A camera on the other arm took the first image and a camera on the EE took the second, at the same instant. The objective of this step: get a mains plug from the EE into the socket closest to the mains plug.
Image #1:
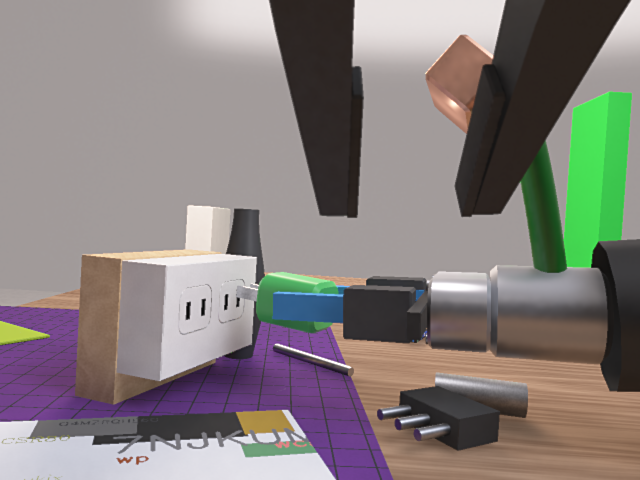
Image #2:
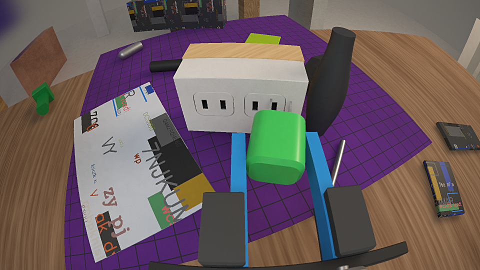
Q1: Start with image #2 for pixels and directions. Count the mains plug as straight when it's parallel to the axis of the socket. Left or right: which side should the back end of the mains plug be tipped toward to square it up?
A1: Right
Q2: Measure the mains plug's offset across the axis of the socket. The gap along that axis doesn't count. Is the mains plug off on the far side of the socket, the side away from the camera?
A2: No
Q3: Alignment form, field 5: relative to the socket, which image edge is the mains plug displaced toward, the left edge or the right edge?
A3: Right edge
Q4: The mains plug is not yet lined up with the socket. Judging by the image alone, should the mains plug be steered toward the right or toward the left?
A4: Toward the left
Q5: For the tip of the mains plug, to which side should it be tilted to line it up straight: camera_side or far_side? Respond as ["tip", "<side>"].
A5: ["tip", "far_side"]
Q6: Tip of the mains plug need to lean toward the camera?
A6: No
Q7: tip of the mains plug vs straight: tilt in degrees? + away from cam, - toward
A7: -3°
